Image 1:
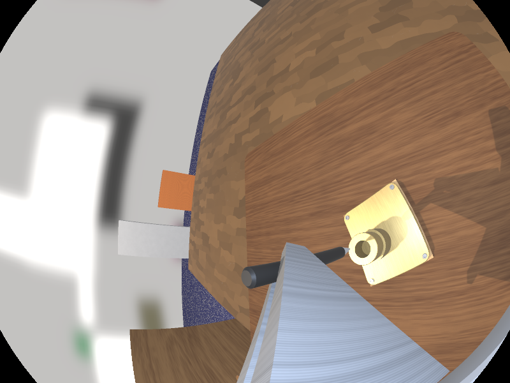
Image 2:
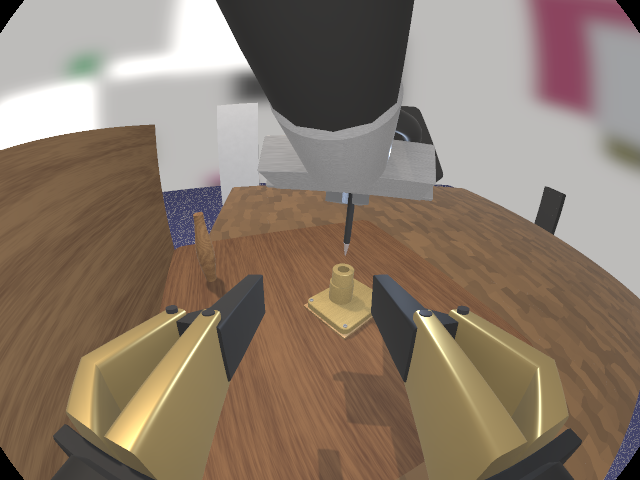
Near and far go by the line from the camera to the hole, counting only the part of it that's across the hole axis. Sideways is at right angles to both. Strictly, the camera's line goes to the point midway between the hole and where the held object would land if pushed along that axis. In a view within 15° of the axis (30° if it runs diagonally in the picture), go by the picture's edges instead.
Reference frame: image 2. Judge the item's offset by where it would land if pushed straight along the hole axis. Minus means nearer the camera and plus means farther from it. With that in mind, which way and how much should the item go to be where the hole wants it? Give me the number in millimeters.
-4.6 mm

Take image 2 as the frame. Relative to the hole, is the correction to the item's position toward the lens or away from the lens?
Toward the lens

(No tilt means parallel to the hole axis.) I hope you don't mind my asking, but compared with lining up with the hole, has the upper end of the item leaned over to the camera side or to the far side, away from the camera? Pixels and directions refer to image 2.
Camera side

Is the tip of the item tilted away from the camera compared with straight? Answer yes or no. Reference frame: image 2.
yes
